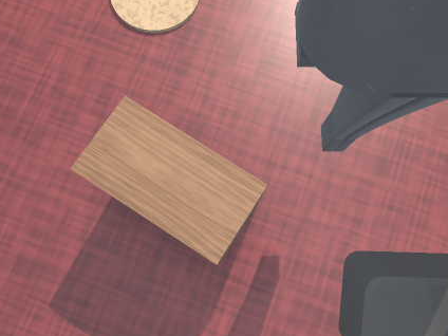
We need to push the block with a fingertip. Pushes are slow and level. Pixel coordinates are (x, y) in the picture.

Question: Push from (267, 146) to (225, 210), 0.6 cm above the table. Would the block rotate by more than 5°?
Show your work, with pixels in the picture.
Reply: In the picture, it goes mostly down.
The center of mass is at (178, 188). Projected to the push's height, it's at (185, 196).
The push's line passes right of the center of mass.
Pushing down, right of the center of mass, turns it clockwise.
Answer: Yes
